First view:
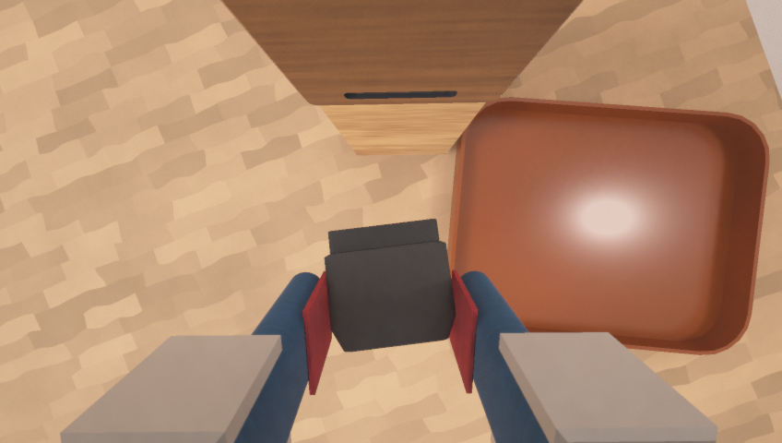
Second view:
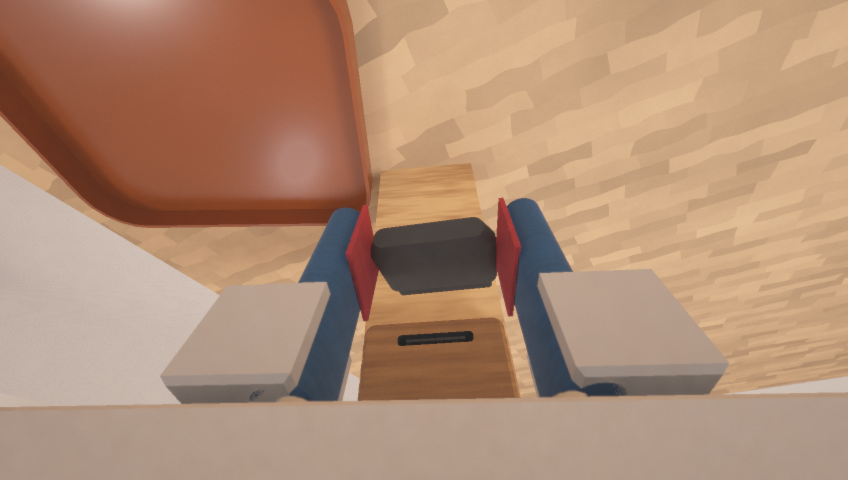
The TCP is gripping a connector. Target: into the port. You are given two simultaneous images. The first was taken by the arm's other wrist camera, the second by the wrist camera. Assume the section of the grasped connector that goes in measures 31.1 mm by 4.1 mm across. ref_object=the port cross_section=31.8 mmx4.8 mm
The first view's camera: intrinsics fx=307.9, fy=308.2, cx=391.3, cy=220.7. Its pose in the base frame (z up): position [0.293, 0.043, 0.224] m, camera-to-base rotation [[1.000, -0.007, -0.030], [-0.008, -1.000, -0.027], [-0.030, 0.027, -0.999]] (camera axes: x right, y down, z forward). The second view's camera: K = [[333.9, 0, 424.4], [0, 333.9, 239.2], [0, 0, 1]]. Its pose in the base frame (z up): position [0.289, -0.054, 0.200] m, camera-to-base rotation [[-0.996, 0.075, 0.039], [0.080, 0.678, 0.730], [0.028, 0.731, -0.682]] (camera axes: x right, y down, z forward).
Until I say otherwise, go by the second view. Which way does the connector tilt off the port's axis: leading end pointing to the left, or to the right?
right
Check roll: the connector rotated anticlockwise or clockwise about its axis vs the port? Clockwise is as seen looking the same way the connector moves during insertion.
clockwise
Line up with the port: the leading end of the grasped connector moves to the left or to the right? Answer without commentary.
left
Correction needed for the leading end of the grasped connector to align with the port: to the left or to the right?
left
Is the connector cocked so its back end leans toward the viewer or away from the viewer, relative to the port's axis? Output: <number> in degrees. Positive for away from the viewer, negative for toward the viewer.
-9
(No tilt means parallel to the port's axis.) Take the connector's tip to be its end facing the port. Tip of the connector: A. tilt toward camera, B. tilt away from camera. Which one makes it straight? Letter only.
A
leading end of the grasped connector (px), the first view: (382, 225)
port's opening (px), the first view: (400, 95)
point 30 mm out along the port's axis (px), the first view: (401, 201)
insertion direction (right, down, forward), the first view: [-0.01, -1.00, -0.03]
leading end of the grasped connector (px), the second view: (445, 286)
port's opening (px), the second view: (435, 338)
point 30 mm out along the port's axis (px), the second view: (430, 298)
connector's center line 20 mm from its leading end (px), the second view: (435, 256)
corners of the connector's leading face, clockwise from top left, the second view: (400, 285), (491, 275), (492, 287), (399, 296)
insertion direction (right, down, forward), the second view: [0.08, 0.68, 0.73]
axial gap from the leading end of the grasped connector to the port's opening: 36.9 mm
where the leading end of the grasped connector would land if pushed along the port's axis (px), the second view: (448, 337)
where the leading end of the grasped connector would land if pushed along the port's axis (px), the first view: (381, 95)
